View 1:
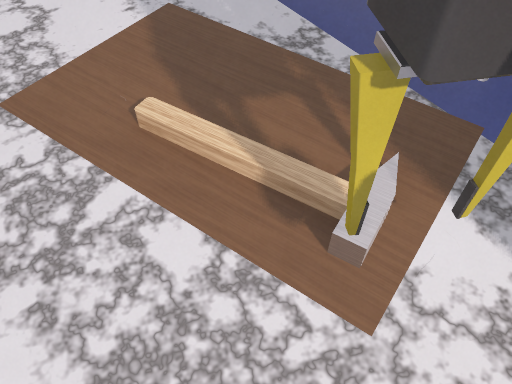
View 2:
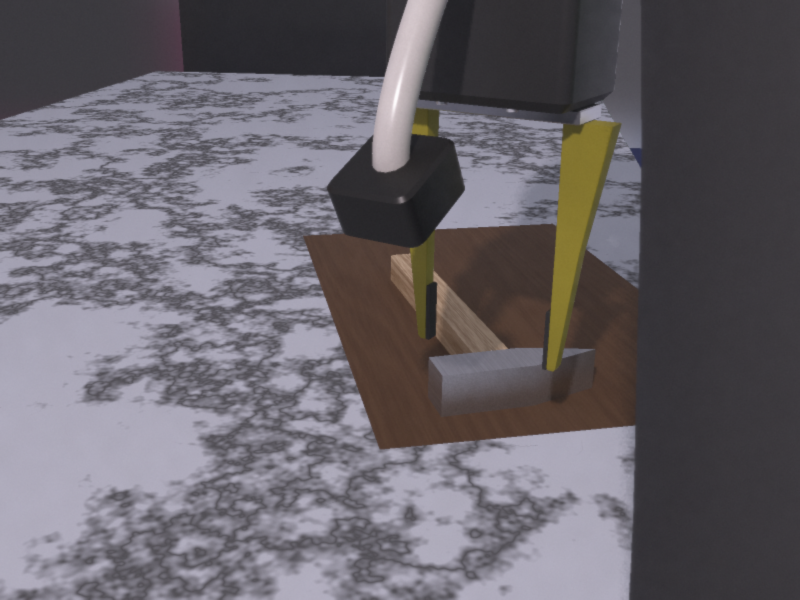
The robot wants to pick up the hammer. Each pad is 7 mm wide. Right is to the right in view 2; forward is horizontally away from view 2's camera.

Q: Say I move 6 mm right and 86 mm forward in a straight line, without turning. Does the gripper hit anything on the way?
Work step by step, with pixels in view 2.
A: Path of the gripper's tip: [486, 351] to [484, 291]
Height above the table: 41 mm to 41 mm
Nothing is in the way.
Answer: No.
